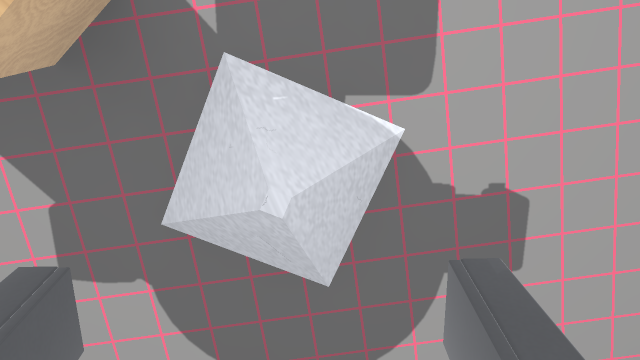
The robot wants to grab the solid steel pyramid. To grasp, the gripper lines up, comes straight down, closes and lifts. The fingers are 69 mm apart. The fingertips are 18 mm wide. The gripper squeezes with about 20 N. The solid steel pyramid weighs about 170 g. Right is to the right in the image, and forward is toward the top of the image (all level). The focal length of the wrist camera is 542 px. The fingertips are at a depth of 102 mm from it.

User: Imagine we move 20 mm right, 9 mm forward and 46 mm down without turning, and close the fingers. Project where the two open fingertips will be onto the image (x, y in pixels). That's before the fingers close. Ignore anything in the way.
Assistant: [221, 184] and [482, 180]

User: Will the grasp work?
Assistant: No.

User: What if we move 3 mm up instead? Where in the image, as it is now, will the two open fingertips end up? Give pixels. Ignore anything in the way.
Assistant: [72, 316] and [448, 309]
